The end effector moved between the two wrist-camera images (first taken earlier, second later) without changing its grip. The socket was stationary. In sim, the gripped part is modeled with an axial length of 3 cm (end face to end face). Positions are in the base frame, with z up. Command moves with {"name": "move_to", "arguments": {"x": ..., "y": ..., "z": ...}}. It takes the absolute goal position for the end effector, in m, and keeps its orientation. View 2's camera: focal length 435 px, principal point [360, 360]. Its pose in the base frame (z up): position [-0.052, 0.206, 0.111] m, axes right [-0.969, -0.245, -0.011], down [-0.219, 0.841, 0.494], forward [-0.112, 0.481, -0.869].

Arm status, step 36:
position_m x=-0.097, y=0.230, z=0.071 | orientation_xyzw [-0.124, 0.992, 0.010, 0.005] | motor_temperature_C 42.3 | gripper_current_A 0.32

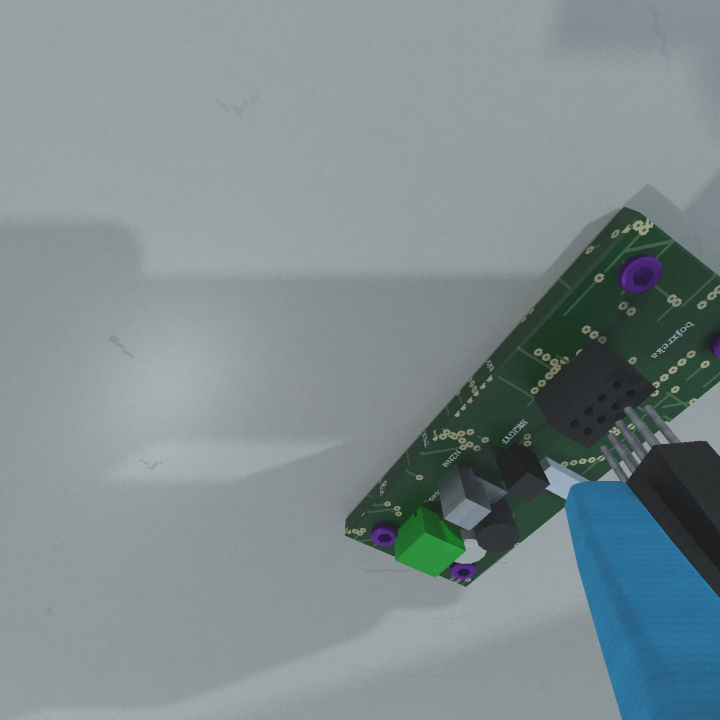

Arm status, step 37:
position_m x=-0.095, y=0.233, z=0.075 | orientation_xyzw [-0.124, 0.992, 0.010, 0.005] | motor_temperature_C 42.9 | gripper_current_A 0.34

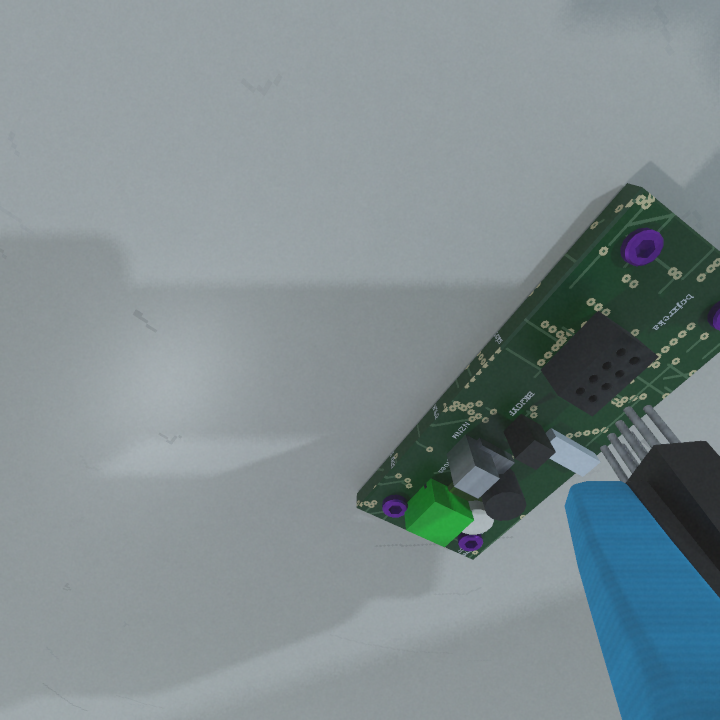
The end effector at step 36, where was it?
x=-0.097, y=0.230, z=0.071

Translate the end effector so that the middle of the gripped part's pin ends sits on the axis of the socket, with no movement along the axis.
{"name": "move_to", "arguments": {"x": -0.096, "y": 0.230, "z": 0.075}}
